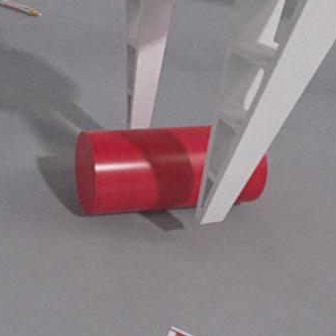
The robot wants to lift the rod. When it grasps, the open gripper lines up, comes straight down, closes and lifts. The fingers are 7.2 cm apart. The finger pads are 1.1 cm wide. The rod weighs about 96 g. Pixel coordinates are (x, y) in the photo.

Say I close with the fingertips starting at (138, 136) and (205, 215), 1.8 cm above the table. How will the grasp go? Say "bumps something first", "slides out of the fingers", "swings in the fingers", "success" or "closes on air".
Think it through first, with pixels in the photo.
Way in: clear.
The fingers overlap it by 2.3 cm from their tips.
Width at the pads: 4.0 cm
Once gripped, the pads press on it head-on.
Weight: about 96 g
Center of mass: (166, 167), 0.2 cm horizontally from the middle of where it's gripped
The pads can hold that.
Answer: success
